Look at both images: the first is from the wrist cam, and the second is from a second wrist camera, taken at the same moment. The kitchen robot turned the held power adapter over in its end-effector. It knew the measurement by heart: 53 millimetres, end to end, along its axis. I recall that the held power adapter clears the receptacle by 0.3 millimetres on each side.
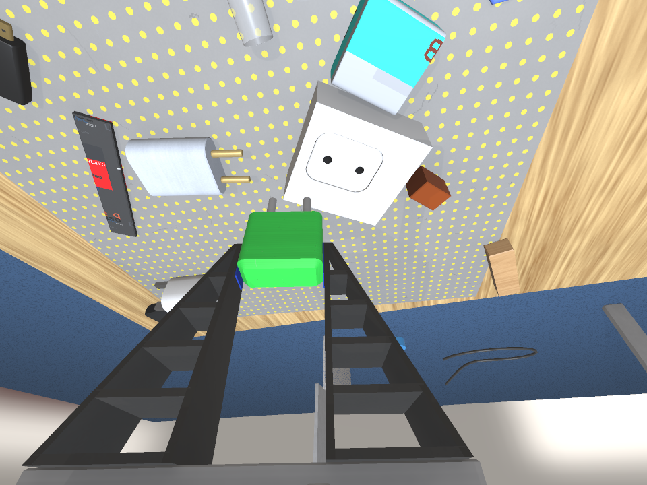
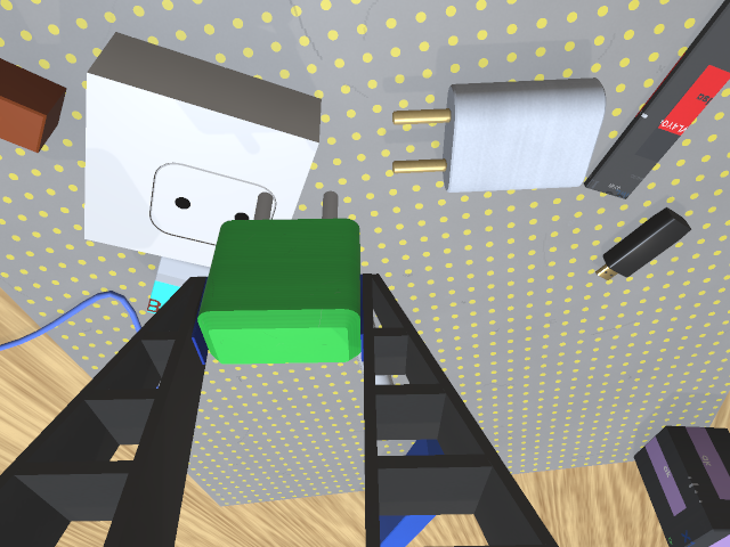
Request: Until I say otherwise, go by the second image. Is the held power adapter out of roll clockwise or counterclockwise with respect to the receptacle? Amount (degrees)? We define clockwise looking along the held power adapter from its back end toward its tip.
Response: Counterclockwise, 21°

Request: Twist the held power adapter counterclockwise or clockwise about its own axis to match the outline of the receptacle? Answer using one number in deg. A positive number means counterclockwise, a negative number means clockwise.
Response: -21

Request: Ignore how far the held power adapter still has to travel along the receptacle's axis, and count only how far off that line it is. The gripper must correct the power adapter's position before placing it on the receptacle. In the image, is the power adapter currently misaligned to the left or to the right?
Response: To the right

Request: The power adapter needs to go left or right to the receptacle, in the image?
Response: Left

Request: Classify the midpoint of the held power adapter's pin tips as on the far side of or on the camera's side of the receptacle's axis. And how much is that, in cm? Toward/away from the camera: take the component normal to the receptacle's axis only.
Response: Camera's side, 2.22 cm

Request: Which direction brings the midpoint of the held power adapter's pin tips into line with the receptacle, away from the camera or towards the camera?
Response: Away

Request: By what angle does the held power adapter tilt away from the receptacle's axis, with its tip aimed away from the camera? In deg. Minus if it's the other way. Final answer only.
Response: -2
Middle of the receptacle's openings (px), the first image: (343, 165)
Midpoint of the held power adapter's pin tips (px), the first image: (290, 199)
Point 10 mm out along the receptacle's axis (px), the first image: (344, 176)
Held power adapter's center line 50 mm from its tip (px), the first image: (281, 272)
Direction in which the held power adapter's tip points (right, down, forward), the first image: [-0.01, -0.73, 0.68]
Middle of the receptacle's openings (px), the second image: (212, 210)
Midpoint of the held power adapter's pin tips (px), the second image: (298, 196)
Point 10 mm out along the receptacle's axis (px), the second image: (207, 231)
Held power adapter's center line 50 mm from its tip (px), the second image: (282, 335)
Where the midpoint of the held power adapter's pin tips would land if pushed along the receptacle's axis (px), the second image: (300, 172)
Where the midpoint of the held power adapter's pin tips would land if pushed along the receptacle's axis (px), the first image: (291, 186)

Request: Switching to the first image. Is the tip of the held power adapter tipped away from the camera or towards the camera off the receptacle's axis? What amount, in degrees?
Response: Away, 2°

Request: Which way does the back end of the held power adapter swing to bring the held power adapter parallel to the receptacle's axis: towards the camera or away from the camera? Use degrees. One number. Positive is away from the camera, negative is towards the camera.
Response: 2
